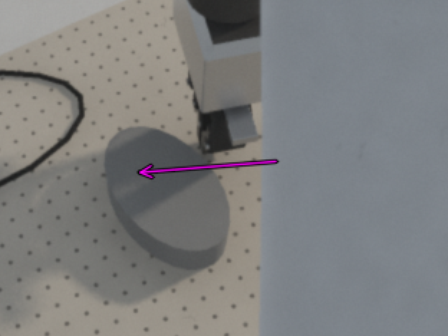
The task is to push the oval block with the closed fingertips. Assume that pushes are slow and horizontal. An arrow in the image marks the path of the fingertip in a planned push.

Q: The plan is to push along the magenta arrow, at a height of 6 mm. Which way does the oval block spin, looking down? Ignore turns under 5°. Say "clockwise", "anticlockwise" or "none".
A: anticlockwise
